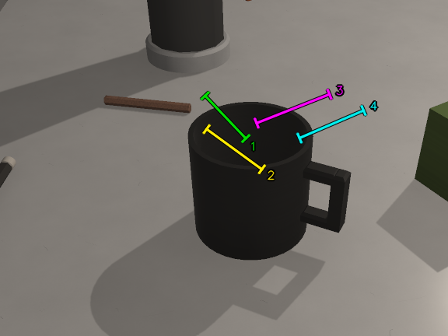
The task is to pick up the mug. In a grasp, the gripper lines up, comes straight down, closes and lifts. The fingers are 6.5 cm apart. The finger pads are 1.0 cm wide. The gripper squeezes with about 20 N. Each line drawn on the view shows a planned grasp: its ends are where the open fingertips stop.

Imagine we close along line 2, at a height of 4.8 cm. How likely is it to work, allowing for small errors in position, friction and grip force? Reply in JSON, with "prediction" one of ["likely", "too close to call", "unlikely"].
{"prediction": "likely"}
